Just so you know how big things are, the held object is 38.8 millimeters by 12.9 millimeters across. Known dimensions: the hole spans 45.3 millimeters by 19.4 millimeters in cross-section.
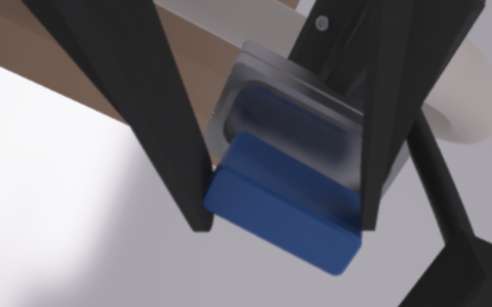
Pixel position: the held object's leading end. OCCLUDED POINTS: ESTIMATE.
[294, 182]
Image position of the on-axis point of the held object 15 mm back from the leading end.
[287, 206]
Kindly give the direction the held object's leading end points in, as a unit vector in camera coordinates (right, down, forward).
[0.09, -0.54, 0.84]
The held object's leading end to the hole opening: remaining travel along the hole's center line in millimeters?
8.2 mm
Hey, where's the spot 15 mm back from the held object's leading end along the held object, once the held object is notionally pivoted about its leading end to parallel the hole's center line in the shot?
[291, 209]
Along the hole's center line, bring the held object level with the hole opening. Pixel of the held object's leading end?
[295, 169]
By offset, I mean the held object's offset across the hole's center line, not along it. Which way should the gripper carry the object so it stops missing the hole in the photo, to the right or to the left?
It should carry it to the right.
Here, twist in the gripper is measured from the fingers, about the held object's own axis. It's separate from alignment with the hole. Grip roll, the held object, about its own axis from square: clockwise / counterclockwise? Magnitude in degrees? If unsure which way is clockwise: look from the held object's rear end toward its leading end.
30° clockwise
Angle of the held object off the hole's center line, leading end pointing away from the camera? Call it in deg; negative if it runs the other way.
2
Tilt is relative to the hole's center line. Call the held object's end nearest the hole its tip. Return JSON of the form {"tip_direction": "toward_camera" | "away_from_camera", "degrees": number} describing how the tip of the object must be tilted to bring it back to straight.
{"tip_direction": "toward_camera", "degrees": 2}
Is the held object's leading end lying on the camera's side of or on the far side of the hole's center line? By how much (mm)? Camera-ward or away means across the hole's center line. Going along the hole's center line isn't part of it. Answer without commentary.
5.9 mm to the far side
